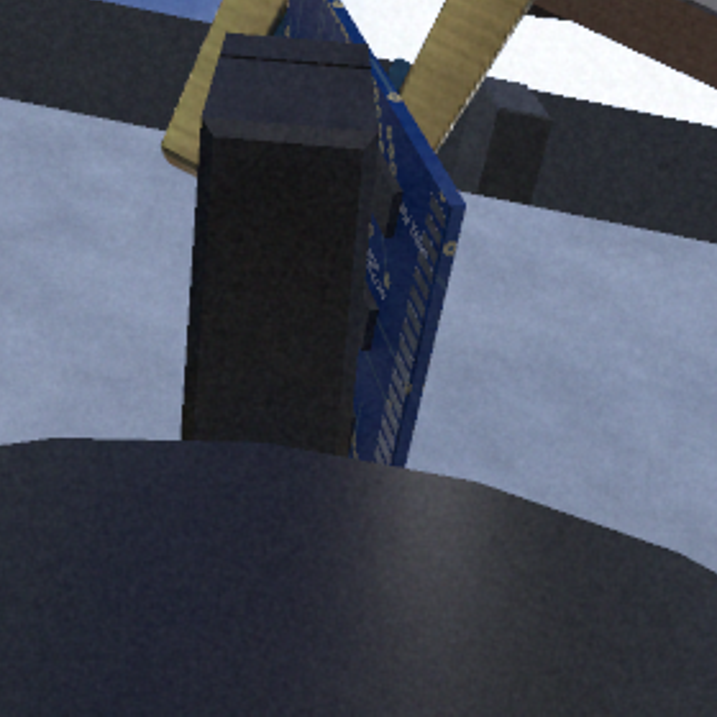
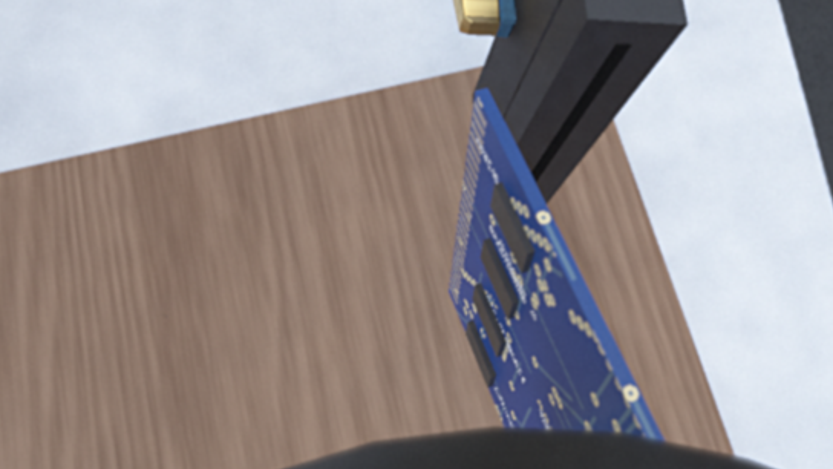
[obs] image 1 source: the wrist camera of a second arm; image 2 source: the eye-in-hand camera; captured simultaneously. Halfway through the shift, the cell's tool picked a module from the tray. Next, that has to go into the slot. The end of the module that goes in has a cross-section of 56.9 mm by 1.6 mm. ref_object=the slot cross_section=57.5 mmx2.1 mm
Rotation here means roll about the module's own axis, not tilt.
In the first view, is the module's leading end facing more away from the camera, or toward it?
toward
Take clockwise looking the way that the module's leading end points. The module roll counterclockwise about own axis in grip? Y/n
no
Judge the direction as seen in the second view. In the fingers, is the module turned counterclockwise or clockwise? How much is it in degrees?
clockwise, 14°
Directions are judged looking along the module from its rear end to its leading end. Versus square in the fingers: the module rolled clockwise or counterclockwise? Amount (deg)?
clockwise, 14°
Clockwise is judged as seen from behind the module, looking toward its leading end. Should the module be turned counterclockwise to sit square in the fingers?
yes
